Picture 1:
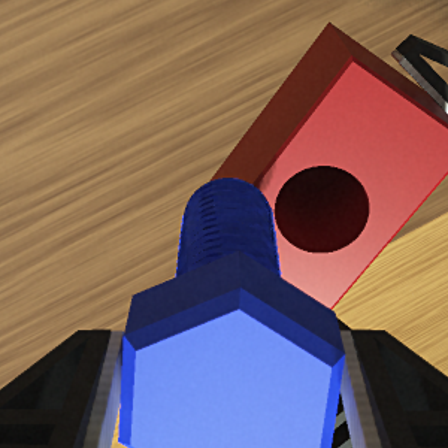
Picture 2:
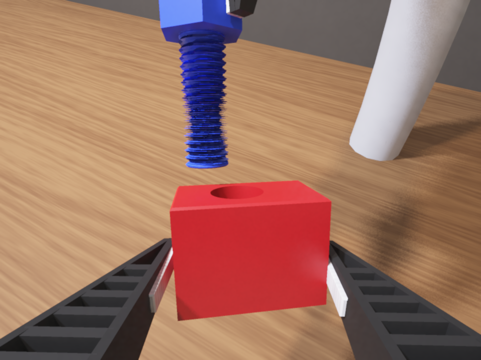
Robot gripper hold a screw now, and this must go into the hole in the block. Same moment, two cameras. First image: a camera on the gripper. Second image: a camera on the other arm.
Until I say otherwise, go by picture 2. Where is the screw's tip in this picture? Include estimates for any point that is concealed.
(207, 165)
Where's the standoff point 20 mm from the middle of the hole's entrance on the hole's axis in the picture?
(235, 129)
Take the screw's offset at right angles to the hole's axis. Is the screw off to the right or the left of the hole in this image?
The left
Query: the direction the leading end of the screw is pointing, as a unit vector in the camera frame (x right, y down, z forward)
[0.02, 0.98, 0.21]
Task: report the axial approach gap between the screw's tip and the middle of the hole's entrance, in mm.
6.8 mm
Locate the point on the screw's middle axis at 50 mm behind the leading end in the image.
(201, 15)
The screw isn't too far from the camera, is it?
Yes, it is.
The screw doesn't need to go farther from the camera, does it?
No, it doesn't.
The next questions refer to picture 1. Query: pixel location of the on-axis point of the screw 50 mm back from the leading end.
(228, 383)
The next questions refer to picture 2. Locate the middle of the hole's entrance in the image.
(236, 191)
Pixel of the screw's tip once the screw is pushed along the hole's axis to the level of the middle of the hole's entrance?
(208, 183)
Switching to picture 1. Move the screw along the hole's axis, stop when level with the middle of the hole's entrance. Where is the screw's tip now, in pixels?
(227, 203)
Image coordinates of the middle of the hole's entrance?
(321, 210)
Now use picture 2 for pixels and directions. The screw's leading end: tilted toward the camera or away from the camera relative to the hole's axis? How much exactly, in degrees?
0°
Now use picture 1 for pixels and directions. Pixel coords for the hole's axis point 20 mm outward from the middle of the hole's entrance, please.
(335, 258)
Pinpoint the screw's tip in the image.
(228, 218)
